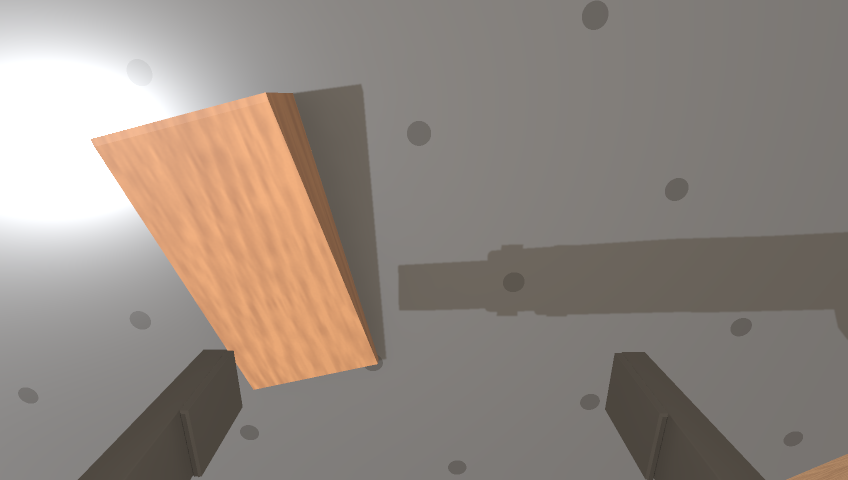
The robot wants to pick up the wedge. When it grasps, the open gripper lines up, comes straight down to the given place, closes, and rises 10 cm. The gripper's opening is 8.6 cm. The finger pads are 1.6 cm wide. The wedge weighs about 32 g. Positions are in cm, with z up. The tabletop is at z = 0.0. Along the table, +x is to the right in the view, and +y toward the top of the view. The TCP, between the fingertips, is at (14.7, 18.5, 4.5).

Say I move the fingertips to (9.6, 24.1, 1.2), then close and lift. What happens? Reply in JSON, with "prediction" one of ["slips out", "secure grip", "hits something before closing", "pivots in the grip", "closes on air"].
{"prediction": "secure grip"}
